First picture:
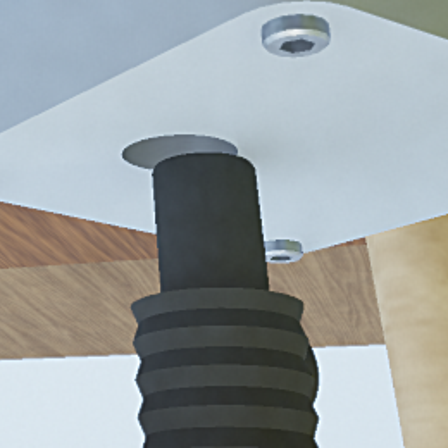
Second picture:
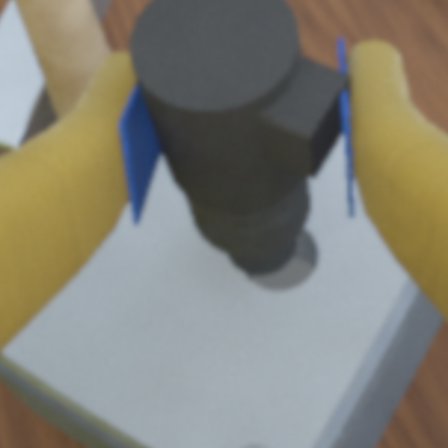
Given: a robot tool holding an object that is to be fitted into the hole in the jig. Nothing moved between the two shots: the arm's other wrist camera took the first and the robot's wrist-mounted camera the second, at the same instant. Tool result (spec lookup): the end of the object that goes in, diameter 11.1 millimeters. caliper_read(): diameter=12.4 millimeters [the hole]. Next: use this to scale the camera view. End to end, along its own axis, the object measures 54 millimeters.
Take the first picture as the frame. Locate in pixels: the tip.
(203, 167)
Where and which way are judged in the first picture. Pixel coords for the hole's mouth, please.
(179, 153)
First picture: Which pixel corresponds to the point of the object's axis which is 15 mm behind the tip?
(216, 312)
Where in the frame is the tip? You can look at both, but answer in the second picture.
(260, 245)
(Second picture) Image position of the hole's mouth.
(279, 255)
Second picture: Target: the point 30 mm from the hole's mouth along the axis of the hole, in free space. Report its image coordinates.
(259, 161)
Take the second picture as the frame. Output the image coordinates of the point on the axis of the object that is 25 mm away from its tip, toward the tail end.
(242, 168)
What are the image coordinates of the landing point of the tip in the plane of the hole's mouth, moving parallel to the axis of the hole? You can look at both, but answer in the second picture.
(261, 248)
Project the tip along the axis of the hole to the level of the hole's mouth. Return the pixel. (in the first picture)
(202, 158)
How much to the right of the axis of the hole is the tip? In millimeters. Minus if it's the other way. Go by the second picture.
-2
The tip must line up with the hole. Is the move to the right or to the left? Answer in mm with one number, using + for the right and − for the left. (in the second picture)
2
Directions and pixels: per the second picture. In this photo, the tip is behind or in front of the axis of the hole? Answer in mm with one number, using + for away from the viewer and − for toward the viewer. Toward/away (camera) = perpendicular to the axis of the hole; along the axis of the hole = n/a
2
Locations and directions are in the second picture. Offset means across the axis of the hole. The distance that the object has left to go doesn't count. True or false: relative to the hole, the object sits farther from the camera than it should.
True
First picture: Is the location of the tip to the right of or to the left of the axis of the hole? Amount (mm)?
2 mm right
